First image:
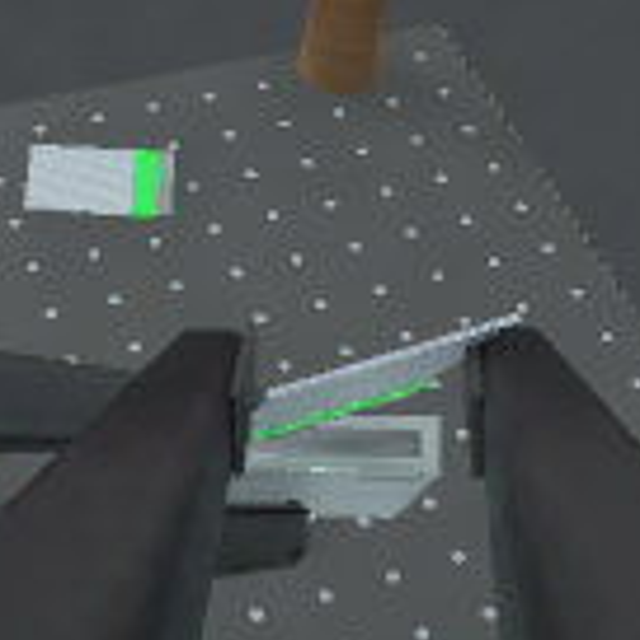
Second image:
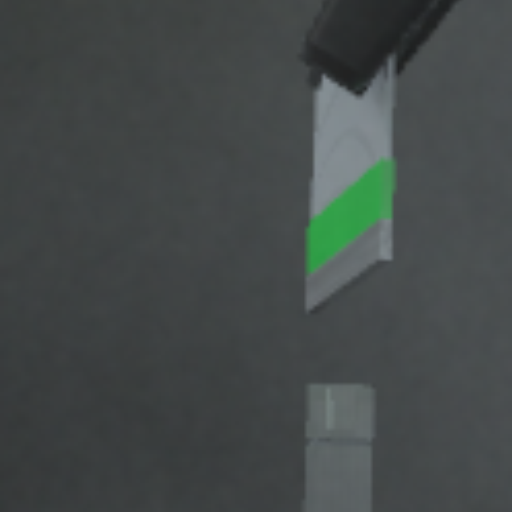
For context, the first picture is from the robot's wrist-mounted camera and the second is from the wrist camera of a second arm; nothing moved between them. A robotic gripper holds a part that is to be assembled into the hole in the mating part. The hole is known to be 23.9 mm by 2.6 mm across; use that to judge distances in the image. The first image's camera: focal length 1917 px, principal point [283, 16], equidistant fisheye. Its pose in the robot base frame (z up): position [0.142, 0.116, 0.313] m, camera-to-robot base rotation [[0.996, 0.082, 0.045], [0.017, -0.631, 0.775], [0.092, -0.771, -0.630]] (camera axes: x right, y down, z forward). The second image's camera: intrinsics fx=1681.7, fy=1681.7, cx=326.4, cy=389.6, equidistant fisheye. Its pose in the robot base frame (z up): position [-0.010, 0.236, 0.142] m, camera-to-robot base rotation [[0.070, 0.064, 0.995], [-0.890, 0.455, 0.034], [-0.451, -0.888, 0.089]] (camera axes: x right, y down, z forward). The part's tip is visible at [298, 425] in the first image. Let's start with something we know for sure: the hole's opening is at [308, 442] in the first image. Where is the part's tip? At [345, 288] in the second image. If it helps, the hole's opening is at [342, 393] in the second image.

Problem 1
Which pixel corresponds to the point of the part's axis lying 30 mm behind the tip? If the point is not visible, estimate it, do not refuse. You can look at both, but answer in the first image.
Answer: [378, 368]
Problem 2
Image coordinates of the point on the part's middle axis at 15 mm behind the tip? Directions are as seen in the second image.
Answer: [350, 146]
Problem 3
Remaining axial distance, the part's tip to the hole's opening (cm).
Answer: 1.03 cm
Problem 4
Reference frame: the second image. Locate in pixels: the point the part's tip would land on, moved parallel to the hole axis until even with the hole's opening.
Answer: [342, 392]
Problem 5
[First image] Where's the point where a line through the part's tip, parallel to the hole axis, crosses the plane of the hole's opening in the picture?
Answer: [290, 442]
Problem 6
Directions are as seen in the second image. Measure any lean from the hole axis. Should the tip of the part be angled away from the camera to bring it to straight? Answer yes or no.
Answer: yes
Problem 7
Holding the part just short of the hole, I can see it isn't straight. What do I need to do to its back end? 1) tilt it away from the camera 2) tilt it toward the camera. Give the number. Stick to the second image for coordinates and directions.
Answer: 2
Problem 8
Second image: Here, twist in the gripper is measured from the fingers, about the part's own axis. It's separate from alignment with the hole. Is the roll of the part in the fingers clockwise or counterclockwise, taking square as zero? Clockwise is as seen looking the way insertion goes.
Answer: Counterclockwise
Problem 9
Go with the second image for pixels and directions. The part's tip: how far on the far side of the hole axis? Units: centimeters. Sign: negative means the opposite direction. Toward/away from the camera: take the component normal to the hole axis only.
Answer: -0.19
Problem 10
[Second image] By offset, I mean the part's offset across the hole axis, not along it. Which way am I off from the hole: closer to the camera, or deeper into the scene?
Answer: Closer to the camera.
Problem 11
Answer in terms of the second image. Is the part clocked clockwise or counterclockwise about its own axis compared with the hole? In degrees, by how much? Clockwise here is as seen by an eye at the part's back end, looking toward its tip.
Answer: Counterclockwise, 20°
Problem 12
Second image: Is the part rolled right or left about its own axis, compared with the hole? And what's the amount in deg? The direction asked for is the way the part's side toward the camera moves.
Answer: Right, 20°
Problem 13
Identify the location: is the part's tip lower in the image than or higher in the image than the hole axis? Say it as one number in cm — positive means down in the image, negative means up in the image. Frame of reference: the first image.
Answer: 0.00
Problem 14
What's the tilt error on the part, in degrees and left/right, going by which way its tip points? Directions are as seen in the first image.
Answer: 8° left
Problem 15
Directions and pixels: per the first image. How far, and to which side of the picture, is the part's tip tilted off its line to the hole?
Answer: 8° to the left
